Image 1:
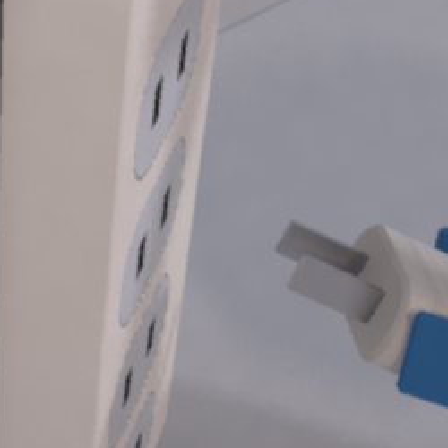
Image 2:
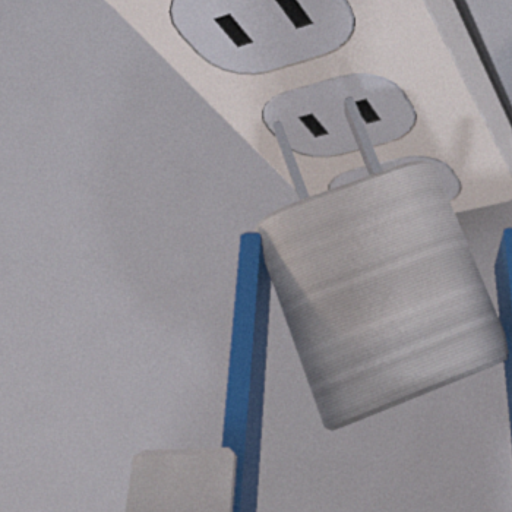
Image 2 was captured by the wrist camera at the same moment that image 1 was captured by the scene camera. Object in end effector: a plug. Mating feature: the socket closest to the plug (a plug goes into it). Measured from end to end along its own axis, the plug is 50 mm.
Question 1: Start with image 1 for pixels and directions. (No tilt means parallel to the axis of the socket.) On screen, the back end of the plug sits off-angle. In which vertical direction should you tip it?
Up
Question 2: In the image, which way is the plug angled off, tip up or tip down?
Tip up
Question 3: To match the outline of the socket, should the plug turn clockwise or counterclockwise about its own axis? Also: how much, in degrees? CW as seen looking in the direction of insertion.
22° counterclockwise
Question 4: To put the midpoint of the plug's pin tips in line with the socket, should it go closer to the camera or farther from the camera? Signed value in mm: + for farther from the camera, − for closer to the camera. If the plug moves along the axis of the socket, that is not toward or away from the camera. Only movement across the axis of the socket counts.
-9.1
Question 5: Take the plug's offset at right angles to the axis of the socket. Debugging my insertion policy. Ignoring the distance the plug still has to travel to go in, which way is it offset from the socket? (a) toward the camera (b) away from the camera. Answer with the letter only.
b
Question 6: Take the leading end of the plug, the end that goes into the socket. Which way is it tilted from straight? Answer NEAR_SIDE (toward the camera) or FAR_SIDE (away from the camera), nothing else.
NEAR_SIDE
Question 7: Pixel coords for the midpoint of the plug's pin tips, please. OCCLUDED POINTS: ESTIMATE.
(288, 252)
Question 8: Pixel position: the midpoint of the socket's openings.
(153, 231)
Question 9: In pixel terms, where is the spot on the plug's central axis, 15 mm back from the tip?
(366, 287)
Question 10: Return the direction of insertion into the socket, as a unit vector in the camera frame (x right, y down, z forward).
[-0.92, -0.25, 0.31]
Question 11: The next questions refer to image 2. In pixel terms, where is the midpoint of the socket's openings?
(263, 21)
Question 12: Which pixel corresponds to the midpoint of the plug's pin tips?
(312, 115)
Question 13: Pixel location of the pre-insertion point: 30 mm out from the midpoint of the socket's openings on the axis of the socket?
(252, 156)
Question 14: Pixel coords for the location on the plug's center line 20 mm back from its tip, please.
(354, 222)
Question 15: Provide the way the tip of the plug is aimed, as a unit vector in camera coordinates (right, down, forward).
[-0.37, -0.91, 0.21]
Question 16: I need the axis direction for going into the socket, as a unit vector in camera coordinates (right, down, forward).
[-0.03, -0.86, 0.50]
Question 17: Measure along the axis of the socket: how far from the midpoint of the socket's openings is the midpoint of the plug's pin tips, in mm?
21.3 mm
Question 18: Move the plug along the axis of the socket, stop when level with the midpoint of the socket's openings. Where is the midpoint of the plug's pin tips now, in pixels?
(316, 22)
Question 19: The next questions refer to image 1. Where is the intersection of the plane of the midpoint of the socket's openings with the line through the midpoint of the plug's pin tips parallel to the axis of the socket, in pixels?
(167, 216)
